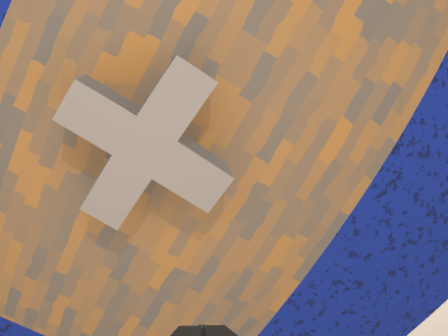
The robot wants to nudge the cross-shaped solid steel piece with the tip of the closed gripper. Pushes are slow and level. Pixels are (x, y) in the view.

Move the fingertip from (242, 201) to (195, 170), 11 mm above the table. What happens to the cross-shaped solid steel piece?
It slides along with almost no turn.
